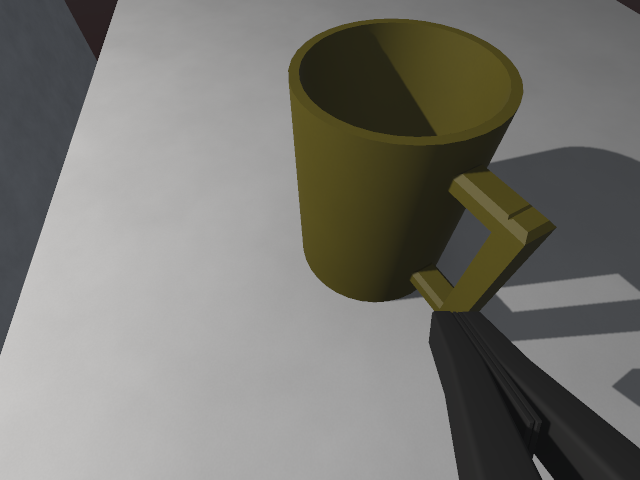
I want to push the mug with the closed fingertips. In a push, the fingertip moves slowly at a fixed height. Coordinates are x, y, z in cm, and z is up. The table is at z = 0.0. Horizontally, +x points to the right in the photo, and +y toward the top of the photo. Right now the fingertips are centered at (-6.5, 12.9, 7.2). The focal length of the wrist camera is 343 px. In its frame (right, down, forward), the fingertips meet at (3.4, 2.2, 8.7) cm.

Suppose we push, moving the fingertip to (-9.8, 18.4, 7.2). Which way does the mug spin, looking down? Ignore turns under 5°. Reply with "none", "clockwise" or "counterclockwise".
clockwise
